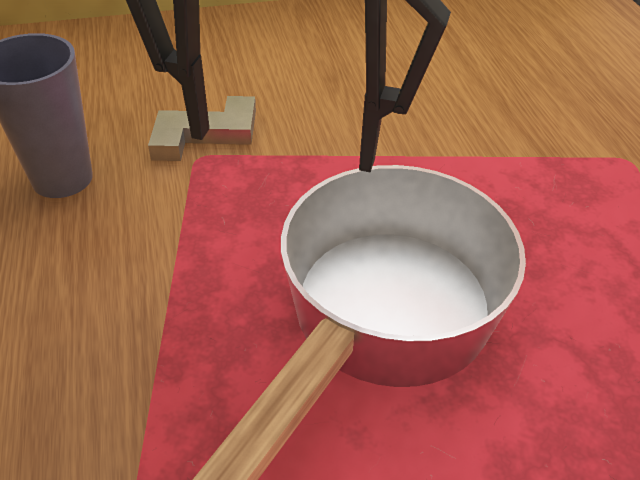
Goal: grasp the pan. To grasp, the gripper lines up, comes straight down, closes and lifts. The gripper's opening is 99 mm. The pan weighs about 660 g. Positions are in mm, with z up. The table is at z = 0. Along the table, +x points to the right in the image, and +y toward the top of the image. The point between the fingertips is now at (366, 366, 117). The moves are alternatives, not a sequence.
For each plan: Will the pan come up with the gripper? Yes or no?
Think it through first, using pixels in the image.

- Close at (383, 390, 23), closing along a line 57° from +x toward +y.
Open fingertips: (268, 272) and (344, 193)
Their height above the table: 23 mm
Way in: clear.
The fingers overlap it by 38 mm from their tips.
They only catch its edge, so the first finger pushes it aside.
Answer: No

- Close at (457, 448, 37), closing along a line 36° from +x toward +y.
Open fingertips: (354, 191) and (451, 145)
Their height above the table: 37 mm
Way in: a finger hits the pan at (361, 171).
Answer: No
